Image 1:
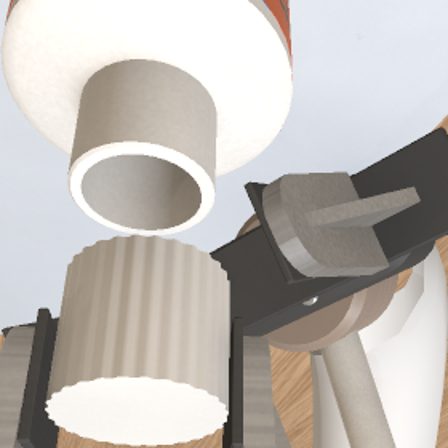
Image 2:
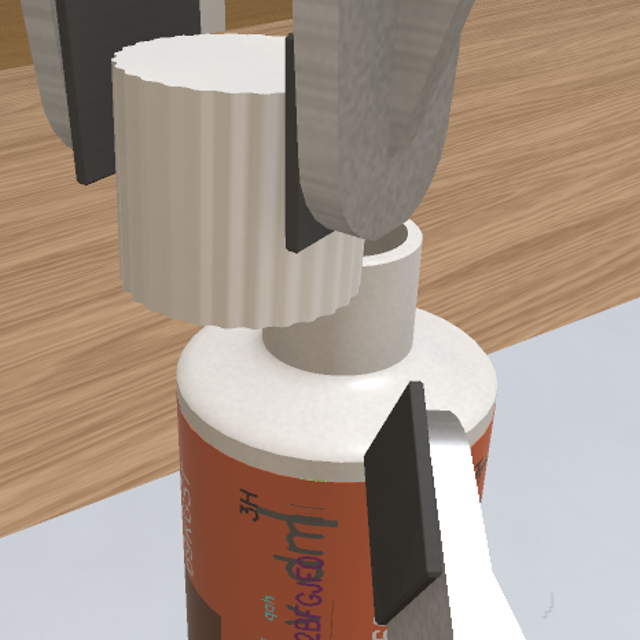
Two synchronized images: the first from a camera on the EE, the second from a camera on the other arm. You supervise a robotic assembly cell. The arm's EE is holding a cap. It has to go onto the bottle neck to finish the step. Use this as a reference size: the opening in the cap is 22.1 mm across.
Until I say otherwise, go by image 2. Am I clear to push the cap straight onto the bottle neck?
No. Move the cap 12.1 mm right and 17.7 mm farther from the camera. Then push it straight on.
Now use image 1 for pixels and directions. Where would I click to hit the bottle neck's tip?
x=142, y=195
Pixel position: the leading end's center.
x=149, y=284
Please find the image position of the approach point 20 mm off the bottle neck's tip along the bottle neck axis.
x=130, y=319
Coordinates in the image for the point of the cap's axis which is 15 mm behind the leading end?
x=143, y=363
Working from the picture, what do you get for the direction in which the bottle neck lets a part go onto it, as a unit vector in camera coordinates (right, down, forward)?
[-0.03, -0.88, 0.47]
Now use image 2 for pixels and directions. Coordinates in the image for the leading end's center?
x=240, y=275
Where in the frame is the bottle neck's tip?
x=342, y=229
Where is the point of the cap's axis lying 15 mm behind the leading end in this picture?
x=244, y=145
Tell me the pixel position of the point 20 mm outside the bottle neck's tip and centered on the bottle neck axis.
x=350, y=73
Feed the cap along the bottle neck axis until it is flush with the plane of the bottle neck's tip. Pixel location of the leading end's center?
x=240, y=289
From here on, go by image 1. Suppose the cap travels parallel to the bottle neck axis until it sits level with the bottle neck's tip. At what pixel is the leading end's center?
x=150, y=275
